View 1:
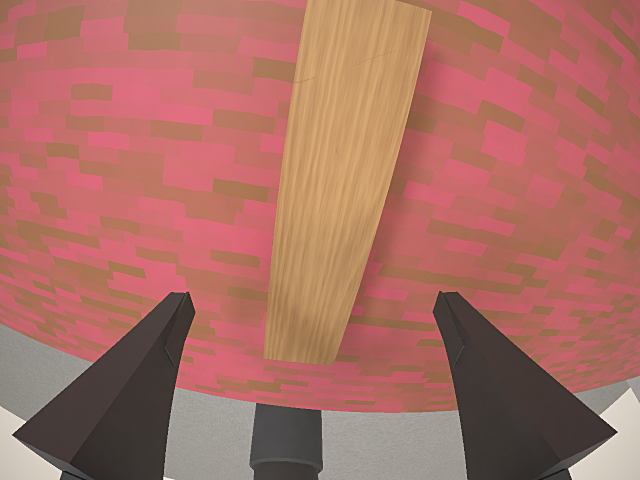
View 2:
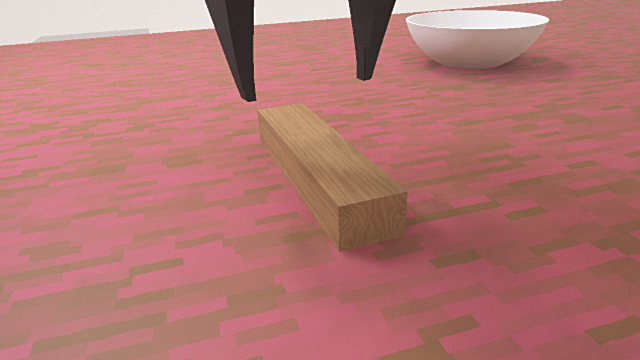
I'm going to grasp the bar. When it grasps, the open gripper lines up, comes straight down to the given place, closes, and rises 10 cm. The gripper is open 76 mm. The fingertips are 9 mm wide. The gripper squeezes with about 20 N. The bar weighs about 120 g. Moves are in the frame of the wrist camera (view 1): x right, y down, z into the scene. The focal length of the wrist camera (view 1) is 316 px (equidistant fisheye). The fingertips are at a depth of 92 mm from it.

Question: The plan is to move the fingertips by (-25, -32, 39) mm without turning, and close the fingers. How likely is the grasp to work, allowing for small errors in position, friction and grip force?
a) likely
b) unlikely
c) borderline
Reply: b

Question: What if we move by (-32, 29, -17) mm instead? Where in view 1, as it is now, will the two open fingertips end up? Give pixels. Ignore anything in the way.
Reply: (94, 392) and (334, 419)

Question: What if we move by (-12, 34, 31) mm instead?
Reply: (200, 363) and (377, 367)
